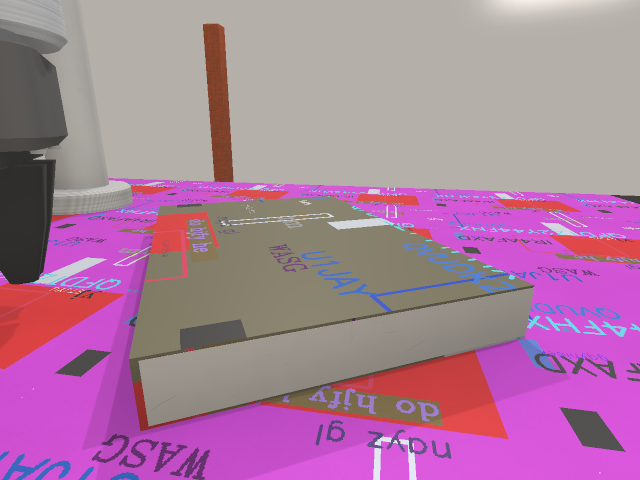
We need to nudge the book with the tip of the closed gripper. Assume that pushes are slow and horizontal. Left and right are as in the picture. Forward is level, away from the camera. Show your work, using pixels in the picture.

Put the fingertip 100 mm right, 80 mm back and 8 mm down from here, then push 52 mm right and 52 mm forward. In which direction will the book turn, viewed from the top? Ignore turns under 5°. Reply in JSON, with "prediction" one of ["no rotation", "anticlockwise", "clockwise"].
Center of mass: (285, 251)
Path: (211, 451) to (395, 331)
Looking along the push, its line passes 89 mm right of the center of mass.
Pushing on the right turns it counterclockwise.
Answer: {"prediction": "anticlockwise"}
